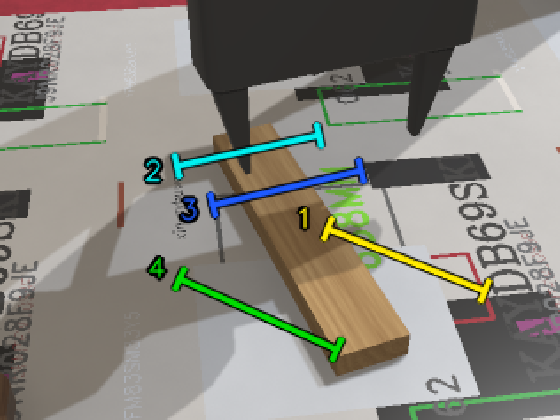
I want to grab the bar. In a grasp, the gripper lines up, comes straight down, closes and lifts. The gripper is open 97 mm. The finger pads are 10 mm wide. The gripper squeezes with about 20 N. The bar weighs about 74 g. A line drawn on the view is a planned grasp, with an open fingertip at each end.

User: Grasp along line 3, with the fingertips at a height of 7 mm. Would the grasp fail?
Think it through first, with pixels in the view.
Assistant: Open fingertips: (212, 205) and (361, 170)
Way in: clear.
The fingers overlap it by 8 mm from their tips.
Width at the pads: 39 mm
Once gripped, the pads press on it head-on.
Weight: about 74 g
Center of mass: (299, 233), 42 mm horizontally from the middle of where it's gripped
The pads can hold that.
Answer: No
